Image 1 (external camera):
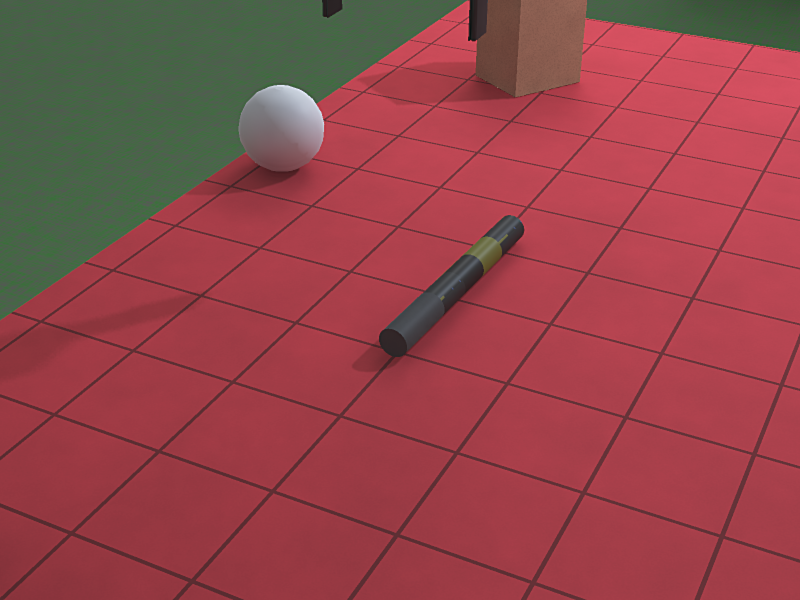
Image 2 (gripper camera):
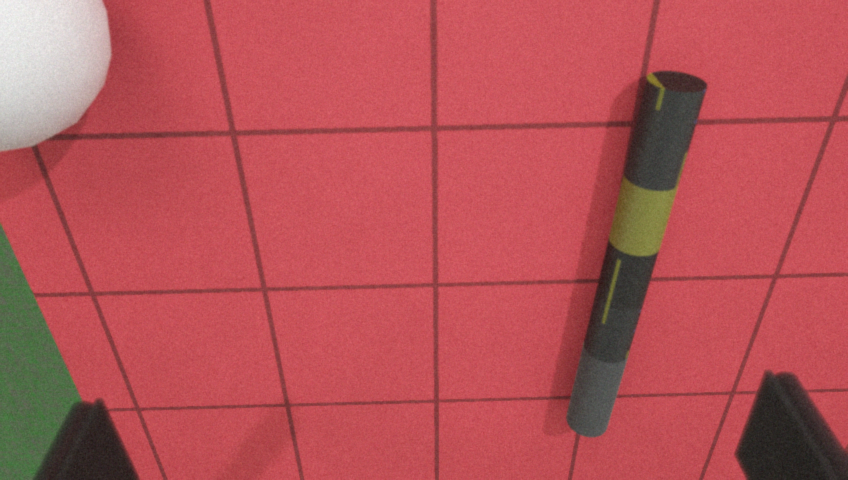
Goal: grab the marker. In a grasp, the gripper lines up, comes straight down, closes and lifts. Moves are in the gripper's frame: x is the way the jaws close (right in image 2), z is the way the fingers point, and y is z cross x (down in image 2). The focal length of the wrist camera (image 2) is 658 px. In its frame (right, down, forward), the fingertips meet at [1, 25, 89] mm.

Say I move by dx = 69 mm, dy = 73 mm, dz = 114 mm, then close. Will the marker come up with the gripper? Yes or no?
Yes

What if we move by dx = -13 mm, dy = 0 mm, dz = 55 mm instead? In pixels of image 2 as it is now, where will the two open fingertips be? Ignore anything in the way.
[153, 222] and [568, 204]

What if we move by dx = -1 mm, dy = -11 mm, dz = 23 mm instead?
[150, 271] and [697, 247]

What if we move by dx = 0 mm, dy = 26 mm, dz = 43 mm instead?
[229, 351] and [631, 334]
